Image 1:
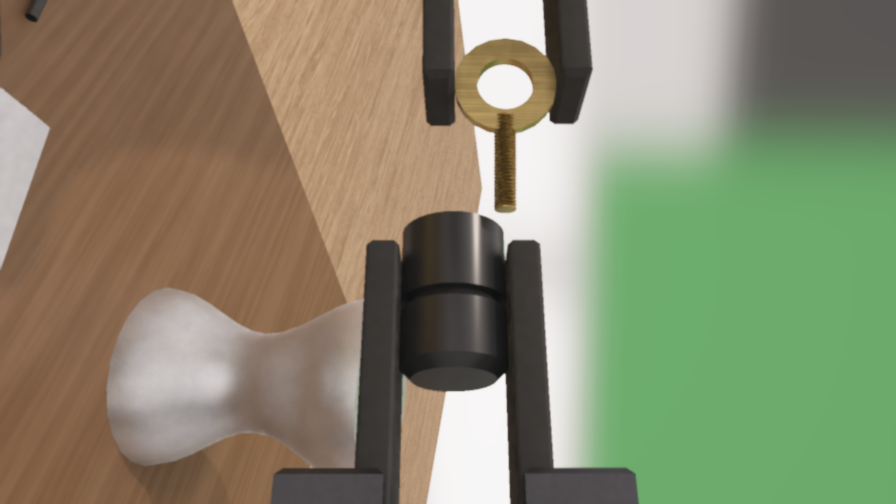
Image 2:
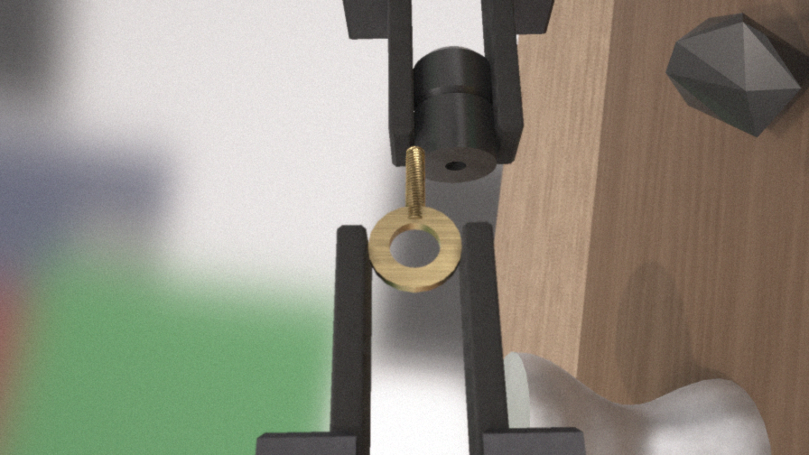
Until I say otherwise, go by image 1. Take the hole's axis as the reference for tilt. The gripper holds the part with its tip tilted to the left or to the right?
The tip is tilted to the left.
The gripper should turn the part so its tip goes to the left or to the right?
So the tip goes to the right.
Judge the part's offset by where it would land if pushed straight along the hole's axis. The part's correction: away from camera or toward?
Away from the camera.
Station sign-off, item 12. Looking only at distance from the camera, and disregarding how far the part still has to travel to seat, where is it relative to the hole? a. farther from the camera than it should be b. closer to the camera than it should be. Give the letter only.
b
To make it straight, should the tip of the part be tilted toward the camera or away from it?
The tip should be tilted 10° toward the camera.
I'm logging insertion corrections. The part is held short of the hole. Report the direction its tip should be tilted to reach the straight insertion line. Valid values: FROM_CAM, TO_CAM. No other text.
TO_CAM
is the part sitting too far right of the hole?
yes
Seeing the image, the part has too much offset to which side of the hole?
The right
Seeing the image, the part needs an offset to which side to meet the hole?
The left
